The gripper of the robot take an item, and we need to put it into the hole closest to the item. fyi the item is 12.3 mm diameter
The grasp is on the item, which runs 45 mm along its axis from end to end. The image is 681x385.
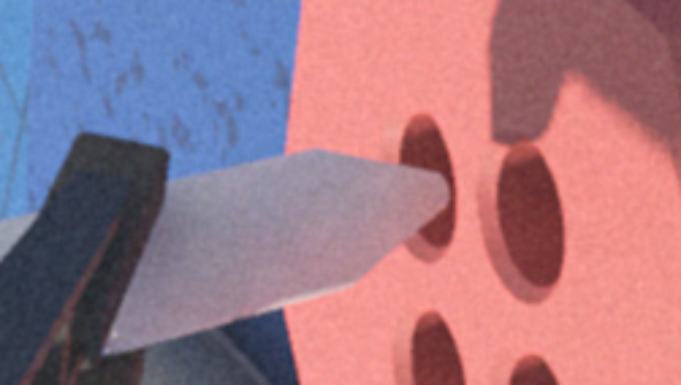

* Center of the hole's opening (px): (519, 217)
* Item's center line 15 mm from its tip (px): (288, 228)
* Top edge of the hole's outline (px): (507, 144)
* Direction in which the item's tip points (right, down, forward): [0.75, -0.20, 0.64]
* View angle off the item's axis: 59.3 degrees
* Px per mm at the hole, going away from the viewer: 5.4
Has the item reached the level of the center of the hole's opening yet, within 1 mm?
No
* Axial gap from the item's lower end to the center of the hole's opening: 5.2 mm
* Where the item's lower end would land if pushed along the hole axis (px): (490, 181)
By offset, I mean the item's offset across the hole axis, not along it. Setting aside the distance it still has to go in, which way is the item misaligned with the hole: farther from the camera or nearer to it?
Farther
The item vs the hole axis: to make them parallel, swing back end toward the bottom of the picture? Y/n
No
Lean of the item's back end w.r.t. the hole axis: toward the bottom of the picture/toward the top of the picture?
Down
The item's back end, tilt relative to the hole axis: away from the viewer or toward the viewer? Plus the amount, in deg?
4.4 degrees toward
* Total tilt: 6.2 degrees
